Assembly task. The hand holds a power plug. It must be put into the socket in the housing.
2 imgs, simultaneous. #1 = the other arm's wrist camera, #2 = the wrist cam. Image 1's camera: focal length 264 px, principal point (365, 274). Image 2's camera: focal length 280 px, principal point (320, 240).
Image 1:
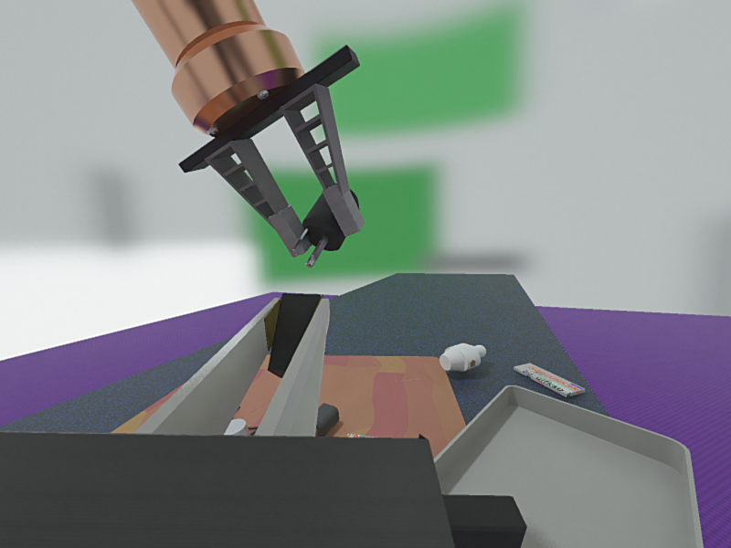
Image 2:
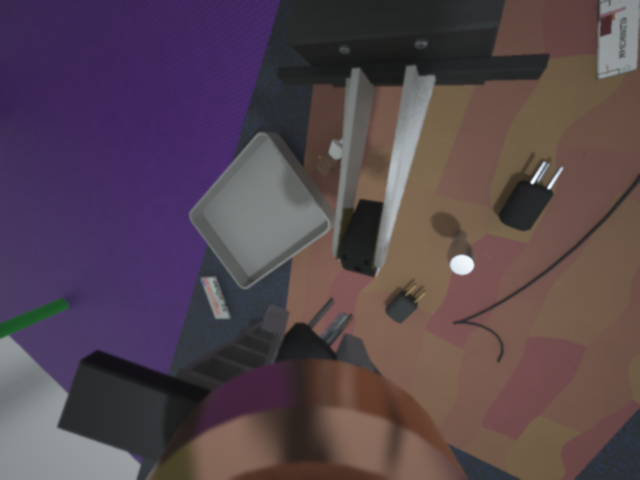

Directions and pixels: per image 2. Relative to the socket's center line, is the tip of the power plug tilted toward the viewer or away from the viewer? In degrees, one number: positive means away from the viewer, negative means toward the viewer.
-7
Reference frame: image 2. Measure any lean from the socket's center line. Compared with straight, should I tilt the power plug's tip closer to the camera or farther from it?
Farther from the camera.
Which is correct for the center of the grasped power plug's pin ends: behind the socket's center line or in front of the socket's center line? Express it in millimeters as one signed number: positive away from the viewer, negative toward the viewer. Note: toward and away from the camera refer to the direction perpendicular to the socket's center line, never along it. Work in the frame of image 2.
-1.0
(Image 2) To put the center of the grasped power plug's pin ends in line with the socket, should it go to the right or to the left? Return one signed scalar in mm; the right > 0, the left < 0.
-2.6
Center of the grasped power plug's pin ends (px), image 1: (306, 260)
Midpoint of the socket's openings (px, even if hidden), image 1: (304, 302)
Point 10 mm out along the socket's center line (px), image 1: (307, 286)
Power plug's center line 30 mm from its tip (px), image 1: (327, 226)
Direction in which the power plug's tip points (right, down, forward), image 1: [-0.37, 0.80, -0.48]
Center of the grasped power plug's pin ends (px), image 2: (343, 310)
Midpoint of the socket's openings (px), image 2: (356, 264)
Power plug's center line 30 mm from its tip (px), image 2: (304, 356)
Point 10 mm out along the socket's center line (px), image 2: (350, 279)
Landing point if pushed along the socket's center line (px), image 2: (361, 265)
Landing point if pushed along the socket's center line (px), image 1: (299, 302)
